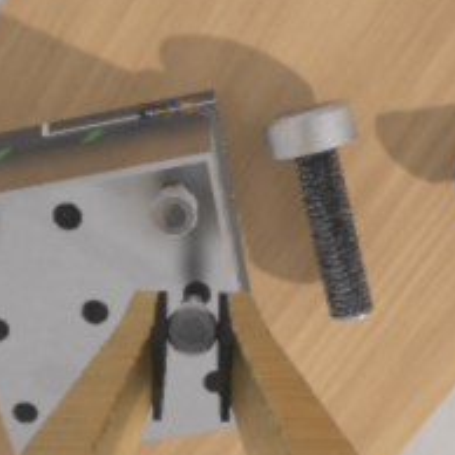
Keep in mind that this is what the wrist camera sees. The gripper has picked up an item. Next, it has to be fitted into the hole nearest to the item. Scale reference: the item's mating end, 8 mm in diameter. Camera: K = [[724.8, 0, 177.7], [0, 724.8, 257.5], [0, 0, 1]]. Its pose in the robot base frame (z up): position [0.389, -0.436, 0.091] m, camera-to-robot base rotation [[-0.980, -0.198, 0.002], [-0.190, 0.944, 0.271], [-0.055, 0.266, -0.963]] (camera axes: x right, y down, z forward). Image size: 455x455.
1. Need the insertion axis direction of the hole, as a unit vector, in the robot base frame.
[0.06, -0.14, -0.99]
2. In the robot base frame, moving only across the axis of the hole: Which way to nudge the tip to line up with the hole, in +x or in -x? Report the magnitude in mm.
1 mm -x
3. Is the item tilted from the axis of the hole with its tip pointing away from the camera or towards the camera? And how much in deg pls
20.3° away
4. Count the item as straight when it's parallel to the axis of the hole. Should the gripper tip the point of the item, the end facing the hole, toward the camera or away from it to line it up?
Toward the camera
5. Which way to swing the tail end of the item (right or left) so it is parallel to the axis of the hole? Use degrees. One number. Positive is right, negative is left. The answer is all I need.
0.2
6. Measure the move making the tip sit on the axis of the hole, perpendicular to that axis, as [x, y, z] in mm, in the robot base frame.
[-1.1, -0.3, 0.0]
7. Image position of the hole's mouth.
[197, 294]
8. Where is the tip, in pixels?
[193, 308]
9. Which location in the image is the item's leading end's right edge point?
[206, 308]
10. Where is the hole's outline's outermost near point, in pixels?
[197, 281]
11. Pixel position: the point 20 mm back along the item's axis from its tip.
[192, 318]
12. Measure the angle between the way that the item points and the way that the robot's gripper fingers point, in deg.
14.1
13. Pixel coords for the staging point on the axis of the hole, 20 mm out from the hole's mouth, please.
[197, 327]
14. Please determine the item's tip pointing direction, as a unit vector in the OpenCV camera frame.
[0.03, -0.06, 1.00]
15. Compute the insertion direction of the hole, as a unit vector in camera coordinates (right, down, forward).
[0.02, -0.41, 0.91]
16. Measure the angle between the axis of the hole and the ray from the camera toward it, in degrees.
26.9
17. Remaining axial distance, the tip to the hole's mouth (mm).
9 mm
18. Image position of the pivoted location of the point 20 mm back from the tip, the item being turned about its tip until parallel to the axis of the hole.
[192, 344]
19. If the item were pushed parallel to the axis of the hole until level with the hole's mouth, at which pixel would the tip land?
[193, 294]
